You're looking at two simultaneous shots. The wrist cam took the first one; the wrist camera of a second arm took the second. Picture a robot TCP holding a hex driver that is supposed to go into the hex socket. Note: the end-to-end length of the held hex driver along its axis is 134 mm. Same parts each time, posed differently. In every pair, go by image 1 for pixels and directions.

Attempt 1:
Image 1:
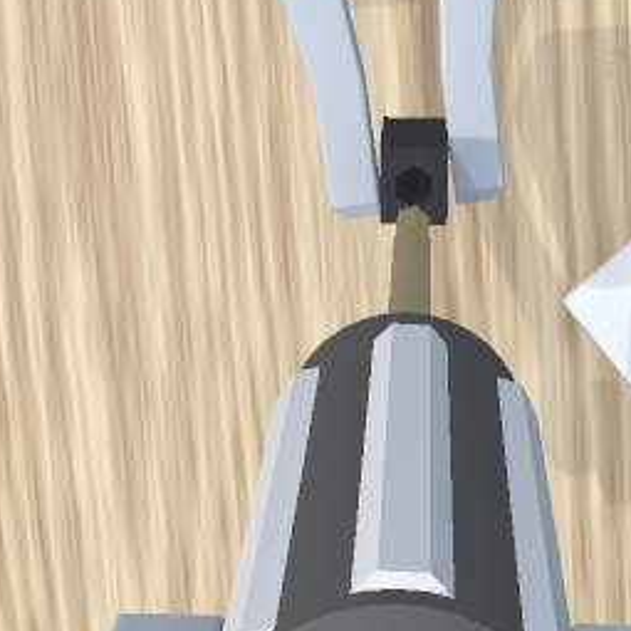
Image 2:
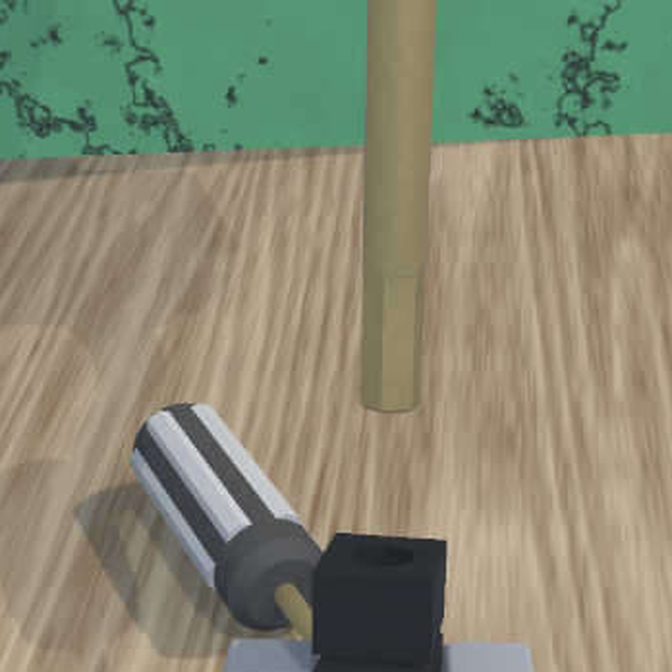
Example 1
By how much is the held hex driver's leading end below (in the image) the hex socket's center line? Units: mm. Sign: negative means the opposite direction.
2

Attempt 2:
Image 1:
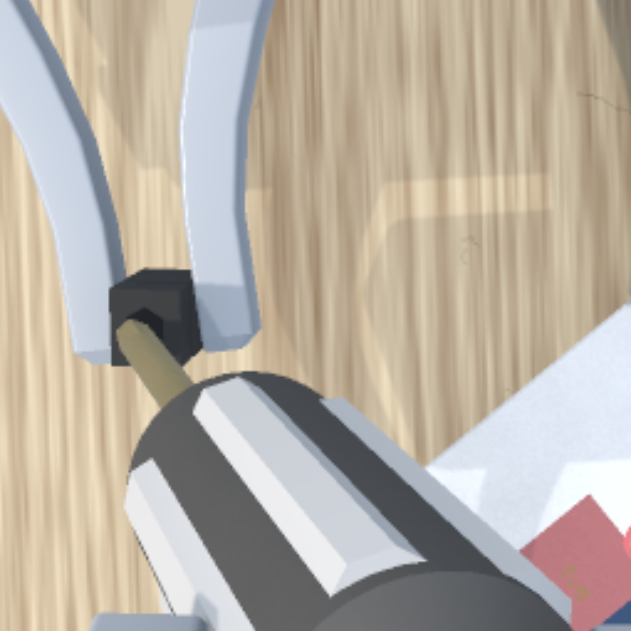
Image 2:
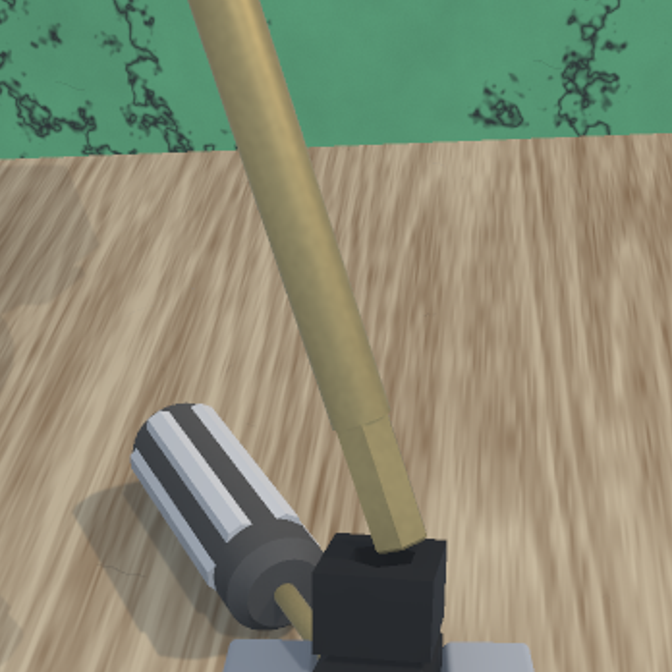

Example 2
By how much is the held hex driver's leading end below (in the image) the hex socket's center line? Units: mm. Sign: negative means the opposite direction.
1

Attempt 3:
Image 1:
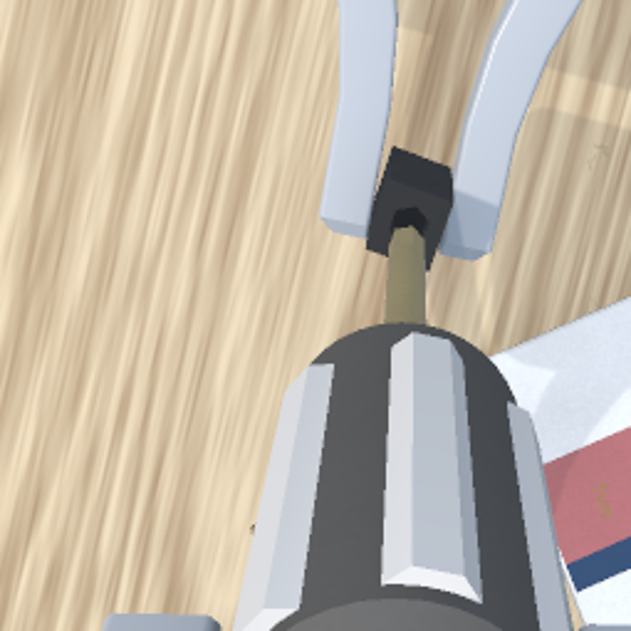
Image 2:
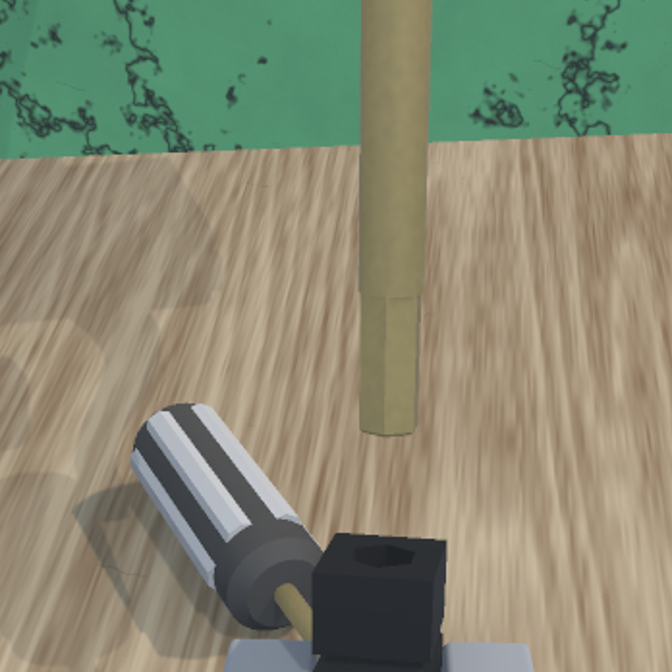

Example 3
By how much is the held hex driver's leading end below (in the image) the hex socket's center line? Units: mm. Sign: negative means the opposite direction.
0

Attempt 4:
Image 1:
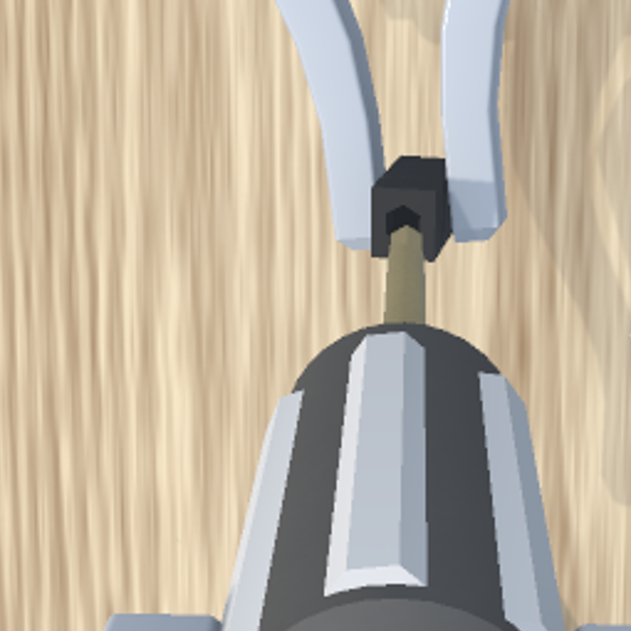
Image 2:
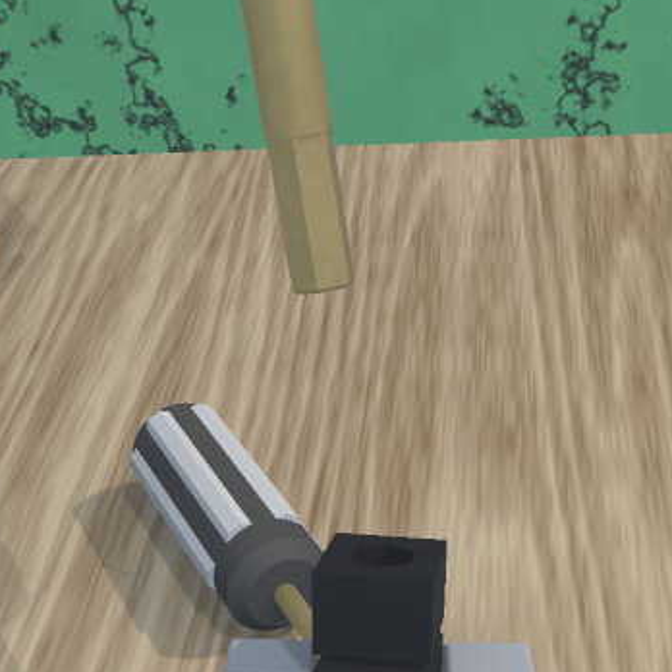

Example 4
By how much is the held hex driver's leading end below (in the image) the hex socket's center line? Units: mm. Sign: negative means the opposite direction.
-2

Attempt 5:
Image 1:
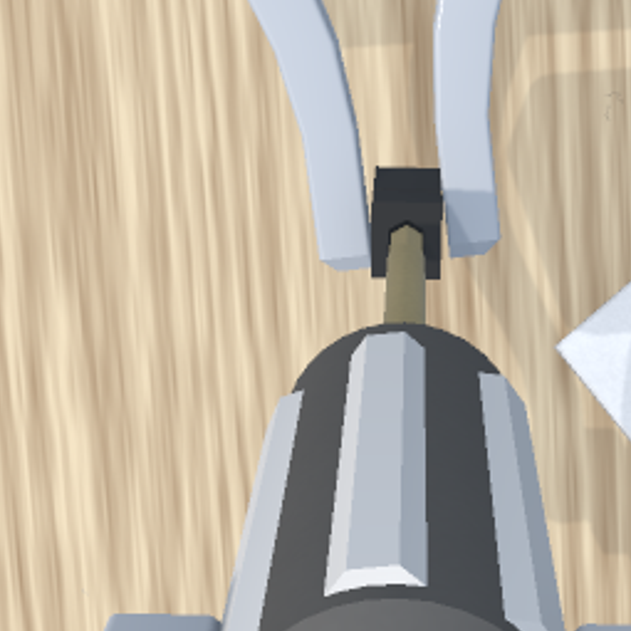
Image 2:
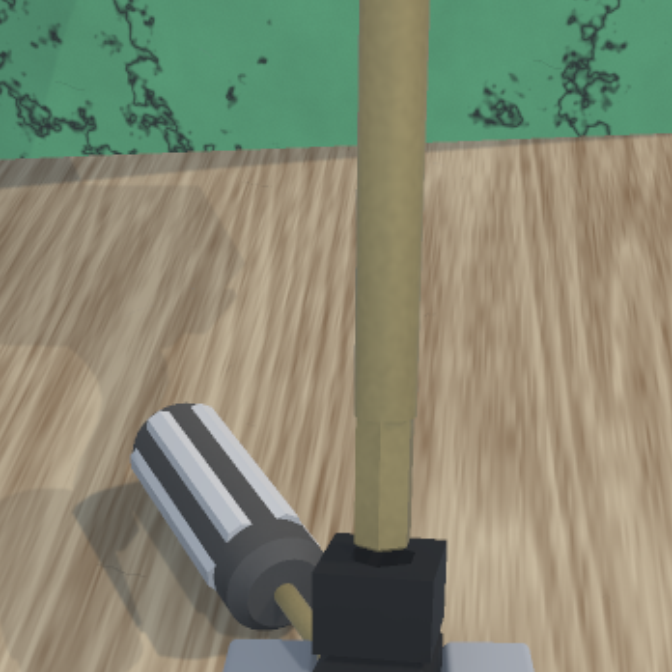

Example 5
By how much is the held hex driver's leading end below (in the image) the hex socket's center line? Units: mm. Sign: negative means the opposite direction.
0

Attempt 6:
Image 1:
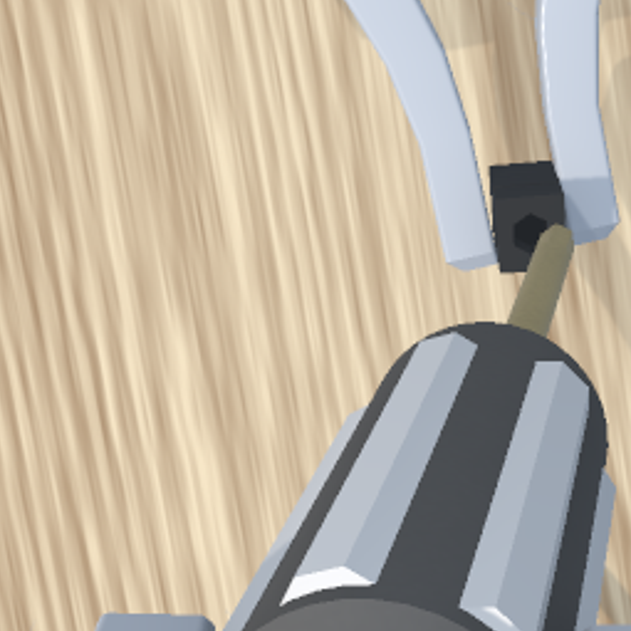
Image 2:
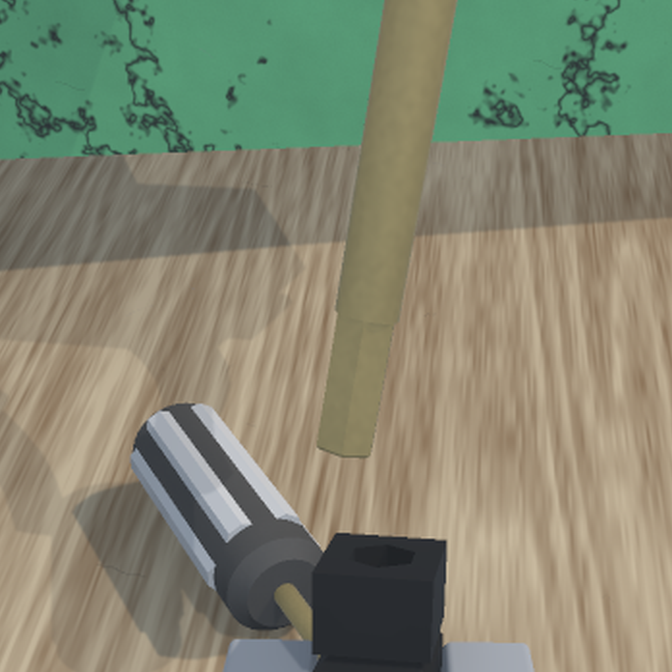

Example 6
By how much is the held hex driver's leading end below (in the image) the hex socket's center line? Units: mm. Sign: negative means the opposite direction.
-1
